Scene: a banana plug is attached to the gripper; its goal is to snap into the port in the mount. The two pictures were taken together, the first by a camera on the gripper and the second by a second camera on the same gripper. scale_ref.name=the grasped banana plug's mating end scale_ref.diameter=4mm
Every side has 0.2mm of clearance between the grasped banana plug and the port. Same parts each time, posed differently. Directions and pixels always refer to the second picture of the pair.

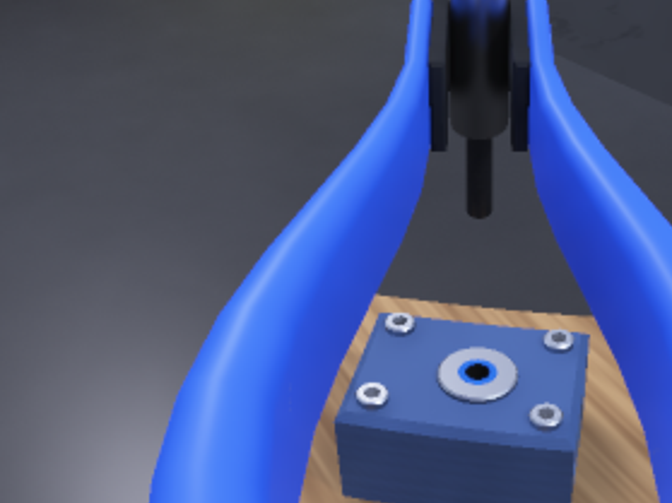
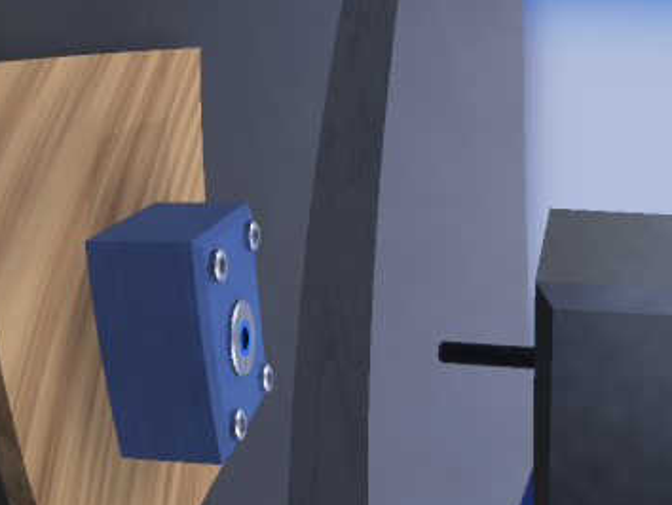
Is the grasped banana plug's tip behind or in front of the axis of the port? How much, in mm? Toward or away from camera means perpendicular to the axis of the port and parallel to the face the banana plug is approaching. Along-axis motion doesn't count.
In front, 2.8 mm
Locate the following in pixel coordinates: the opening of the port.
(244, 338)
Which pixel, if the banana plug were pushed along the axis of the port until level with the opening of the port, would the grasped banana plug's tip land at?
(240, 348)

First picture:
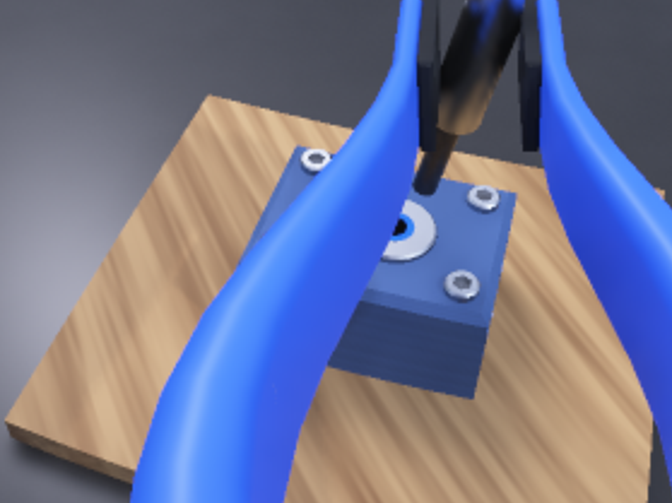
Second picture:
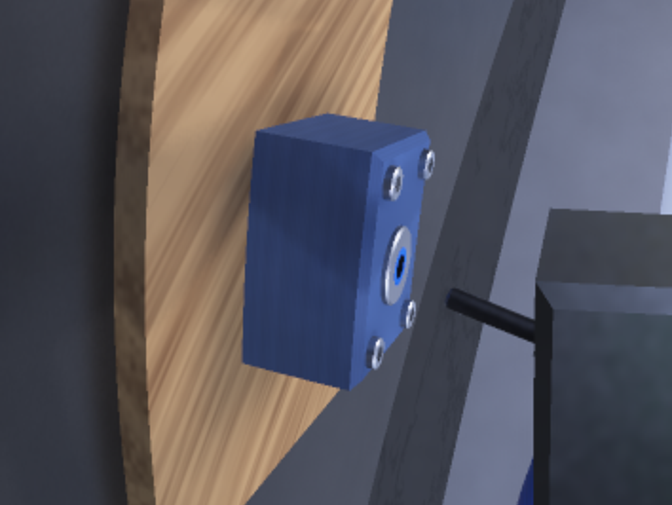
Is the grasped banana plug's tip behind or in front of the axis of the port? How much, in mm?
Behind, 2.2 mm
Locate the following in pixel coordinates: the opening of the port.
(400, 266)
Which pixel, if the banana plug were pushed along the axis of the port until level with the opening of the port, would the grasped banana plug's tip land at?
(399, 286)

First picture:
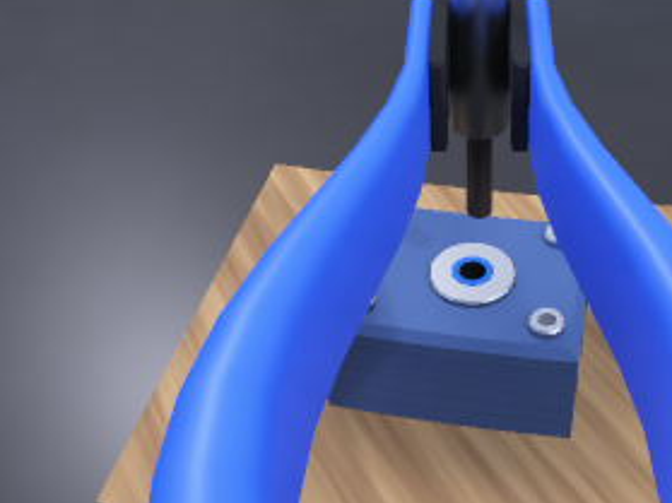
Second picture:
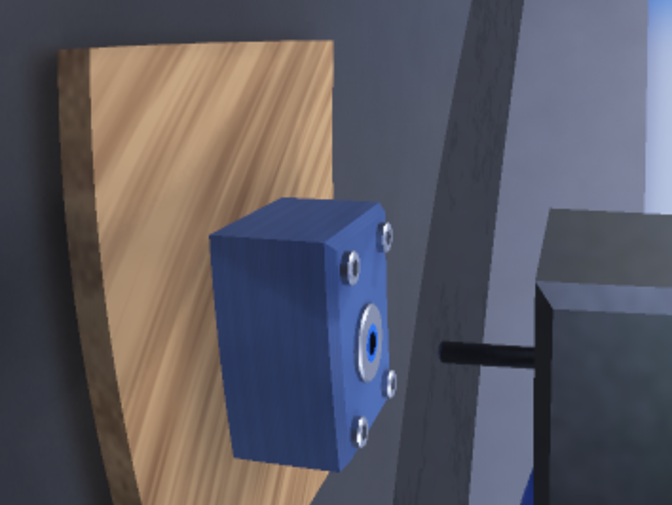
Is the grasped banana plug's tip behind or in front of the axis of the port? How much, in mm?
Behind, 1.3 mm
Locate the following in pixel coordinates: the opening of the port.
(372, 343)
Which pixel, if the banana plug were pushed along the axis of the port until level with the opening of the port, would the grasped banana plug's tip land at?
(373, 346)

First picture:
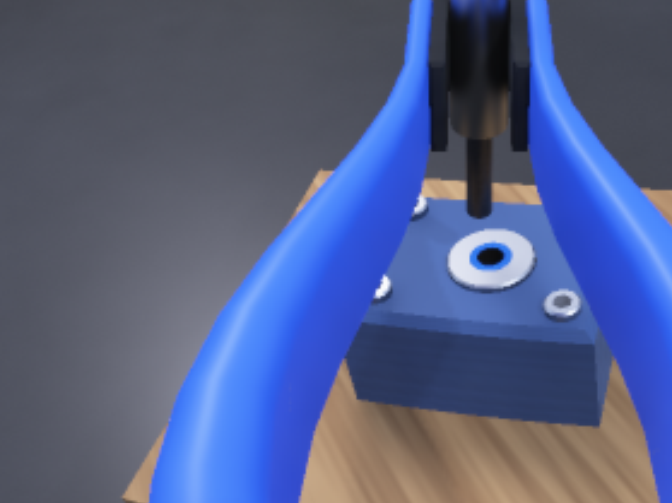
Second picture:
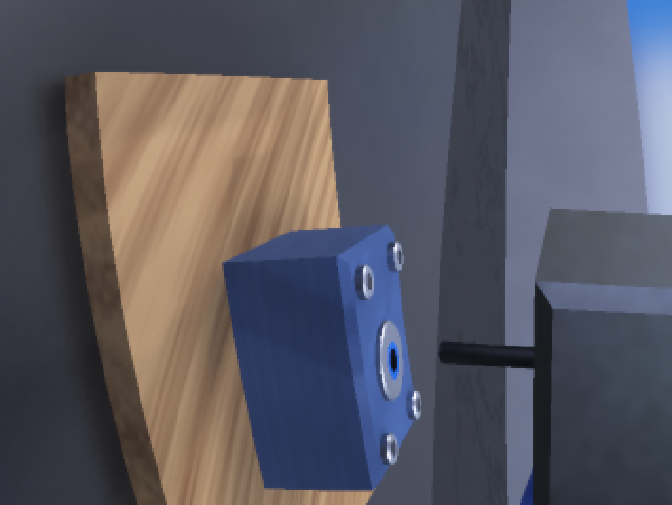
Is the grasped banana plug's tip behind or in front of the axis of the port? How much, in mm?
Behind, 0.4 mm
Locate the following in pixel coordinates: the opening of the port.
(393, 360)
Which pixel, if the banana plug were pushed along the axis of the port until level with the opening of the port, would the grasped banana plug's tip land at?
(393, 353)

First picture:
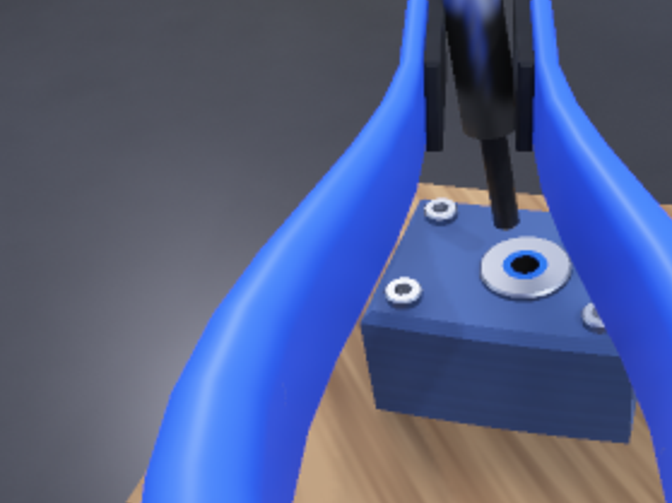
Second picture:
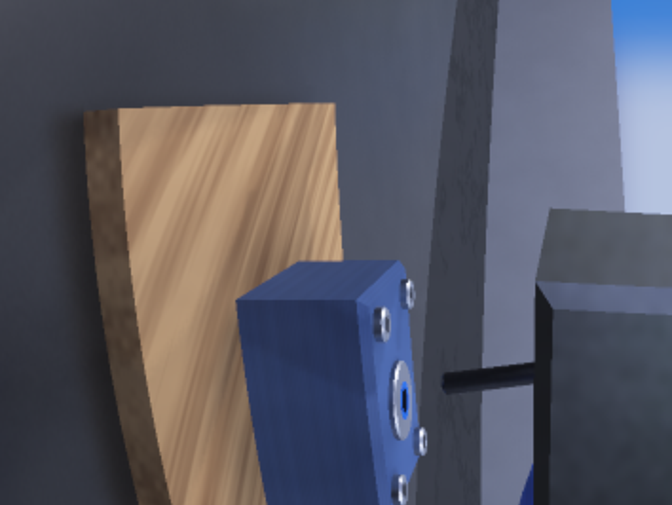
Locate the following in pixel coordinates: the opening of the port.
(404, 400)
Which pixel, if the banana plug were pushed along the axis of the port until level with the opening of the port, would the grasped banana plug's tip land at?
(404, 384)

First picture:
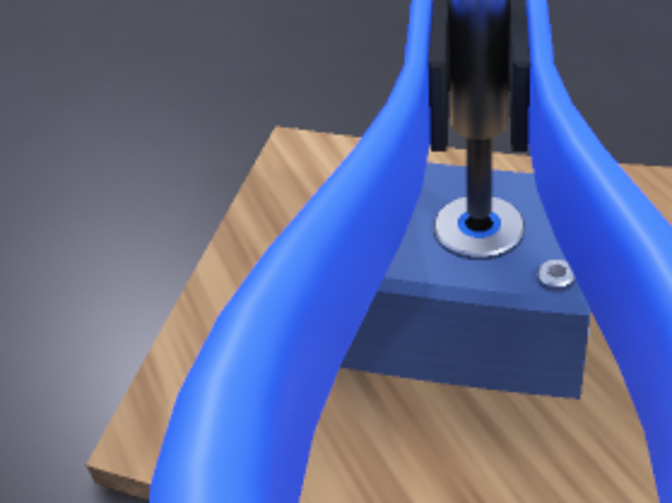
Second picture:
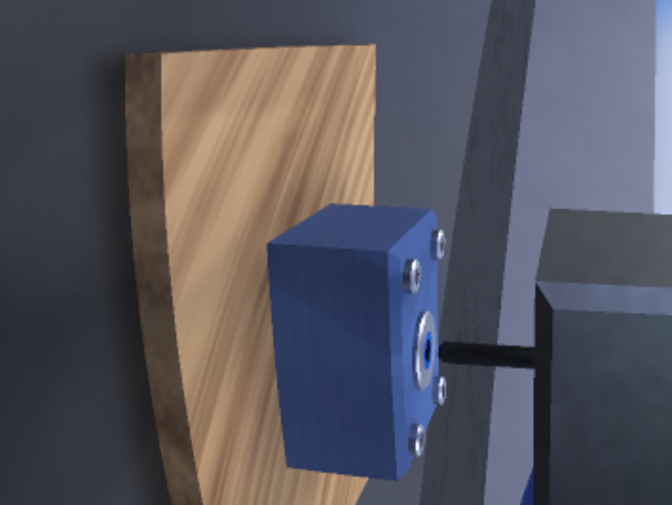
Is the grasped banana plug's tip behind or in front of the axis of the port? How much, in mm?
0.0 mm
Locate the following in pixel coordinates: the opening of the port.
(427, 350)
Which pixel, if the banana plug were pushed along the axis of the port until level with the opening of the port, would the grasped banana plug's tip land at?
(427, 350)
